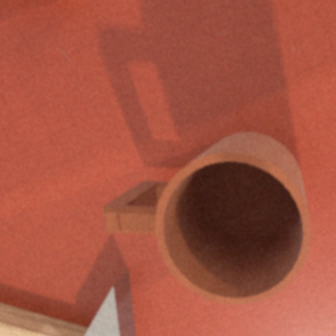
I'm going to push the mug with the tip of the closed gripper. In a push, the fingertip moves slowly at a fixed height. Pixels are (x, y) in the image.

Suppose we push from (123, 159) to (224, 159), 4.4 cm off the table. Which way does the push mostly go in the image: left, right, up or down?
right

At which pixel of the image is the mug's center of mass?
(232, 204)

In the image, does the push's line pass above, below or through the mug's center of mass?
Above it

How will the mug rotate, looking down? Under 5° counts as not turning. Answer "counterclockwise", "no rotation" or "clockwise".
clockwise
